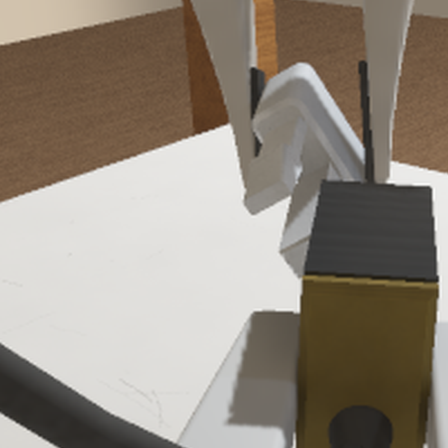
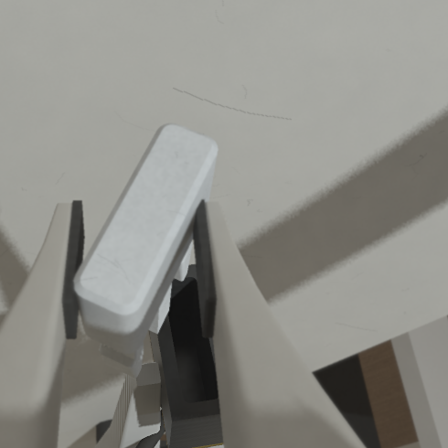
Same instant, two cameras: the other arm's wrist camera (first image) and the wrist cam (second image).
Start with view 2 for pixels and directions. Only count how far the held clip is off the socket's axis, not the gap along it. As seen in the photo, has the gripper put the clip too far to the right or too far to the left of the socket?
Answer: It has put it too far to the left.

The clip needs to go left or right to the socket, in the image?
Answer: Right

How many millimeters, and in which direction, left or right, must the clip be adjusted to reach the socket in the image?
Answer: 9.2 mm, right

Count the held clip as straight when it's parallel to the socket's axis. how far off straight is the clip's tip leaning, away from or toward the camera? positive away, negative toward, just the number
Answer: +4°

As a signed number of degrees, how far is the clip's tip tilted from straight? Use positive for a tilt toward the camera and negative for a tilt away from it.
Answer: -4°

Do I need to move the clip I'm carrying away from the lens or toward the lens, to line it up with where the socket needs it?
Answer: I need to move it away from the lens.

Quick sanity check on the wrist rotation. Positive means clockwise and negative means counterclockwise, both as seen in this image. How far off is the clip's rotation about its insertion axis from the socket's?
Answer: 34°

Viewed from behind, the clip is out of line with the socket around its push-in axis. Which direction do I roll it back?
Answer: Counterclockwise

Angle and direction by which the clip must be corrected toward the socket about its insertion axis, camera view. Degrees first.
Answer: 34° counterclockwise

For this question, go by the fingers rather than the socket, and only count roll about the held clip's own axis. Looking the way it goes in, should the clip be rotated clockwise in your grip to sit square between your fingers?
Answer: No

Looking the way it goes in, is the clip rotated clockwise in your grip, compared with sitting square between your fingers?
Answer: Yes
